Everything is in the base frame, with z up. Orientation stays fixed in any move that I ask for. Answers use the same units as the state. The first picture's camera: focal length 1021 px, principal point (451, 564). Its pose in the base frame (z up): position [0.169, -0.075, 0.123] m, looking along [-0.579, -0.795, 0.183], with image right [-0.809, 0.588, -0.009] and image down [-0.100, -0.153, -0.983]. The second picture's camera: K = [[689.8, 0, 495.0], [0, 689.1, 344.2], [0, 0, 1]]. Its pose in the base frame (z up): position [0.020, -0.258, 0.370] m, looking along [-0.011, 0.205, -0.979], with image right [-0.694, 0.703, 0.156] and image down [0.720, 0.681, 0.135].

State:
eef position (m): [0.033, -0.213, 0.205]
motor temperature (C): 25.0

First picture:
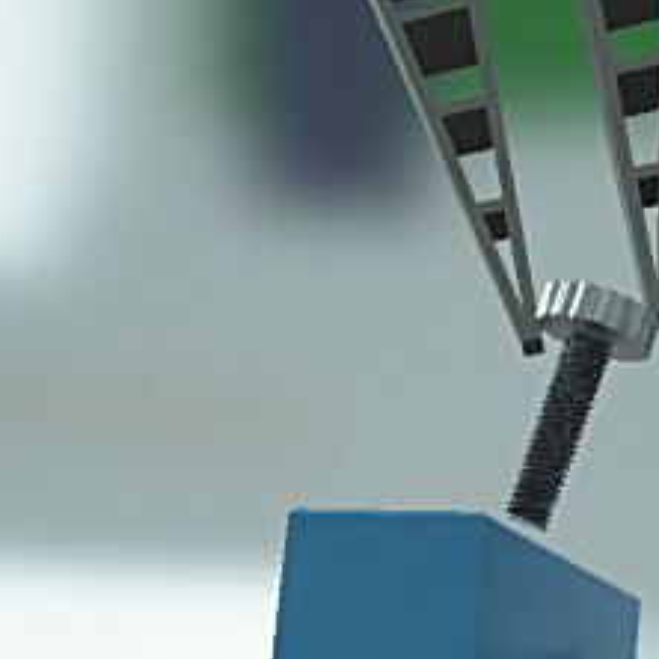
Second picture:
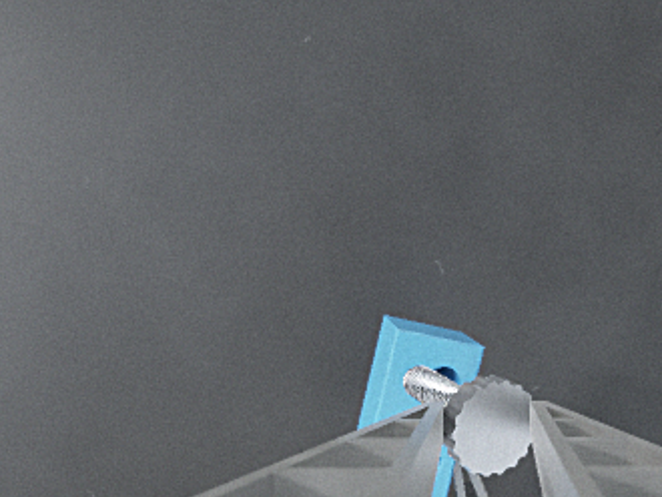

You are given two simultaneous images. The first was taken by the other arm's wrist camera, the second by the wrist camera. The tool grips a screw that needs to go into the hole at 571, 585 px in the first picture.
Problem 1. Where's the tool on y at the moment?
-0.213
